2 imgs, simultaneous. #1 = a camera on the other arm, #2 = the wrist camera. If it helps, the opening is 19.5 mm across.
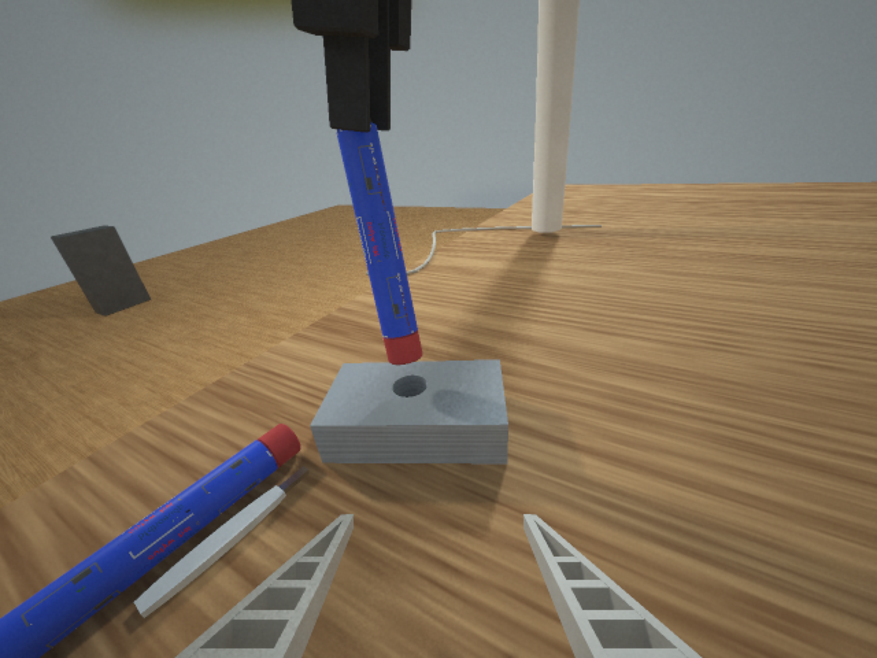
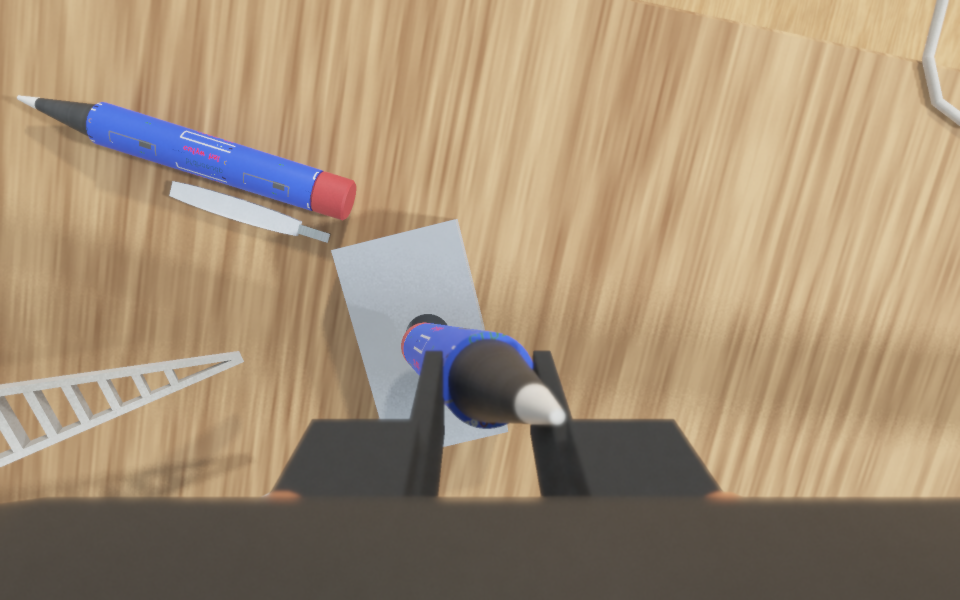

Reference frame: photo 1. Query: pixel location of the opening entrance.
(409, 385)
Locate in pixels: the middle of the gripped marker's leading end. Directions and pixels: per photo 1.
(406, 359)
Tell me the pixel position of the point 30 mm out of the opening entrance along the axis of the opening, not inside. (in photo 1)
(402, 338)
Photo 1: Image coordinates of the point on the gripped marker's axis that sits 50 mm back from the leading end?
(385, 264)
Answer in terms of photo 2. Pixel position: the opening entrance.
(428, 335)
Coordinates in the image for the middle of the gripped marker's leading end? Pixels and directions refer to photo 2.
(424, 345)
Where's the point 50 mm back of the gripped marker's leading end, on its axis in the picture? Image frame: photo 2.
(442, 355)
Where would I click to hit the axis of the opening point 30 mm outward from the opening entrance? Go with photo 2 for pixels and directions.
(420, 353)
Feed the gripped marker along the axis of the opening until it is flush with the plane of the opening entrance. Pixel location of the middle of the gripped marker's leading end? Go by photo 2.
(428, 336)
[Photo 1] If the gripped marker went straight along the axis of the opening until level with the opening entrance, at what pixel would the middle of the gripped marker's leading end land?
(409, 385)
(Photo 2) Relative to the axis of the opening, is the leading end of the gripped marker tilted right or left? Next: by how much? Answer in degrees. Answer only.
left, 12.1 deg
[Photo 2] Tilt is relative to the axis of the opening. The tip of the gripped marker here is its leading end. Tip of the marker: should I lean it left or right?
Right.
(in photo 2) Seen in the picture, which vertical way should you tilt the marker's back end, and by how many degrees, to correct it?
Down, 10.3°
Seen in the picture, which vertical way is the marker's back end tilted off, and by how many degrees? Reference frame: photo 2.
Up, 10.3°
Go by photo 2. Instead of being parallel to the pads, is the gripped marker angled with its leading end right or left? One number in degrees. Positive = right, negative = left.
-12.1
